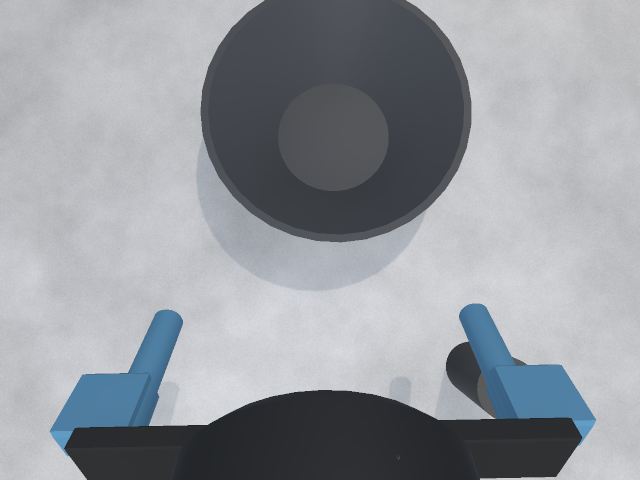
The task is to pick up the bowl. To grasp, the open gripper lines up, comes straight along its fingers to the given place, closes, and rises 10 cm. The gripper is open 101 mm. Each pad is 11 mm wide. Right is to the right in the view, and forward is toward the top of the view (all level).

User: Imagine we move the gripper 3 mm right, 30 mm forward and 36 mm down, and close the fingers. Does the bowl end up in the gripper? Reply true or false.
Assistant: false
